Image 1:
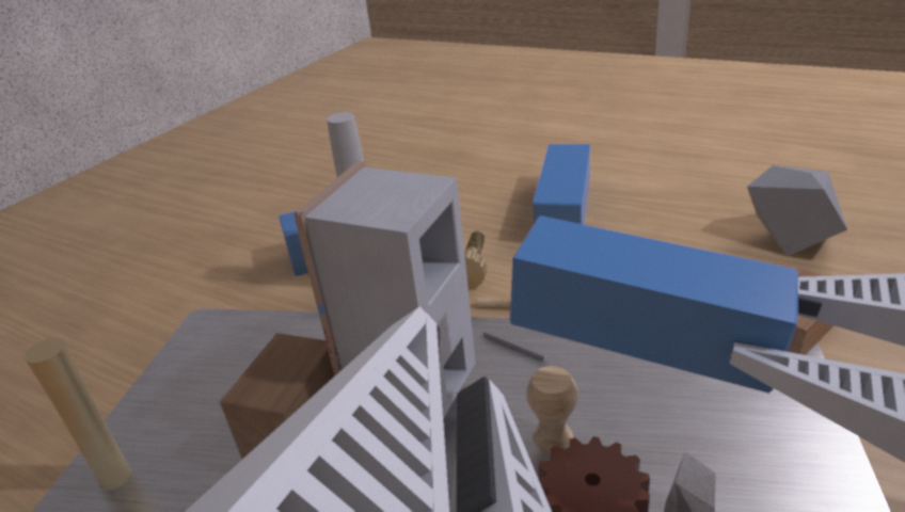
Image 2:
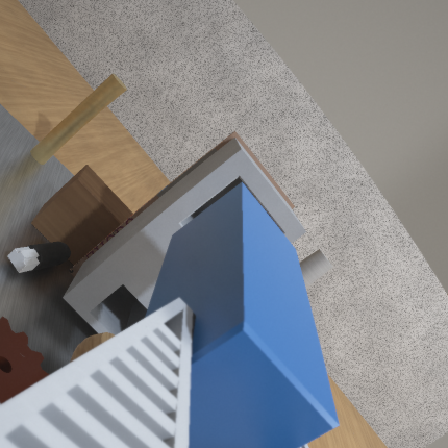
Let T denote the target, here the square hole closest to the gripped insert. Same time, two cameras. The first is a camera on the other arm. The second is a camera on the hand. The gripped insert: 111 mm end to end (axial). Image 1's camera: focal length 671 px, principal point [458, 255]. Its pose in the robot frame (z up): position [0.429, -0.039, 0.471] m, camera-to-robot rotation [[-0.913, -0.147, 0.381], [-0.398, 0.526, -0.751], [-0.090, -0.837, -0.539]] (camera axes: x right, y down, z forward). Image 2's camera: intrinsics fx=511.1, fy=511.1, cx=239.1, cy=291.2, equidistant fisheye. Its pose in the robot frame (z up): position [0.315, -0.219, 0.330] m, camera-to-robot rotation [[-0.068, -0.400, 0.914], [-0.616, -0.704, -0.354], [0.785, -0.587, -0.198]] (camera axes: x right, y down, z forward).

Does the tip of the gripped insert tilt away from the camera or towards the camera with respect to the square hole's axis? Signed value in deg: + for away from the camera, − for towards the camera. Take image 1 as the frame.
-3
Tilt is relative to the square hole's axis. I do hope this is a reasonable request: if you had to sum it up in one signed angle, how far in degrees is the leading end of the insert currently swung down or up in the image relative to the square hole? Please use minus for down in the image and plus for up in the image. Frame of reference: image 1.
+4°
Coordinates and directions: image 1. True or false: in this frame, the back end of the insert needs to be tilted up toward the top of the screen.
True
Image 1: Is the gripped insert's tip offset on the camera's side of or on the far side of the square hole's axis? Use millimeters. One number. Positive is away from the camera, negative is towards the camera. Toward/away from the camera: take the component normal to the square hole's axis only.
-8
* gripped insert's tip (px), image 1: [523, 268]
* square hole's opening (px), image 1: [441, 252]
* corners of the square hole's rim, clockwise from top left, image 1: [452, 201], [459, 263], [429, 304], [419, 239]
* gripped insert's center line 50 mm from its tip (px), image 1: [633, 295]
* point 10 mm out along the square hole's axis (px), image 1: [459, 255]
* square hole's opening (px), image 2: [232, 227]
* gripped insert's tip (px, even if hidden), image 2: [234, 240]
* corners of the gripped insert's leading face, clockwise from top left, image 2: [176, 234], [241, 185], [291, 247], [227, 292]
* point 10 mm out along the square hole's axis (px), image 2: [233, 233]
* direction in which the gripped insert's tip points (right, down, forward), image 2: [0.00, -0.45, 0.89]
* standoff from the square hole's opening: 45 mm
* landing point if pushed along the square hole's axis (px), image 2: [229, 213]
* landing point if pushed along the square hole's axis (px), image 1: [434, 254]
